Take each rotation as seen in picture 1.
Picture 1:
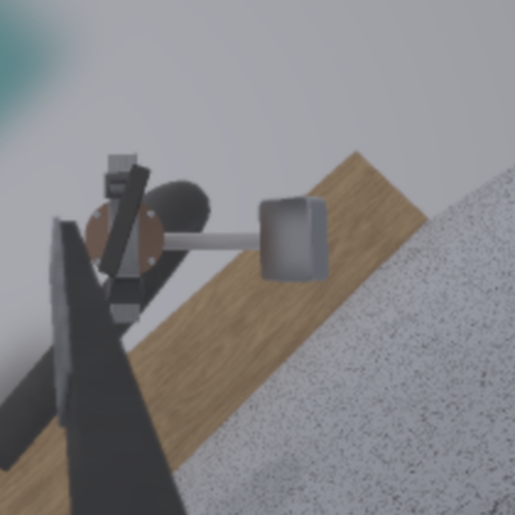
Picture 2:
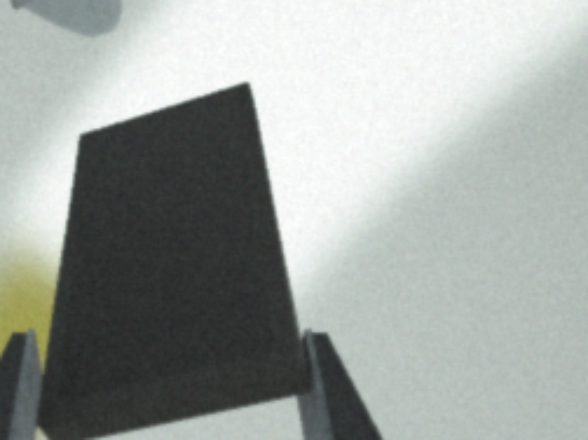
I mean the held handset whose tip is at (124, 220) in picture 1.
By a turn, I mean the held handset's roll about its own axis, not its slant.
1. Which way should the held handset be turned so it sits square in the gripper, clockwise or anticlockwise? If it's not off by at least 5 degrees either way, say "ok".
Anticlockwise
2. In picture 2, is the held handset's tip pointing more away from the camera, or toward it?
Away
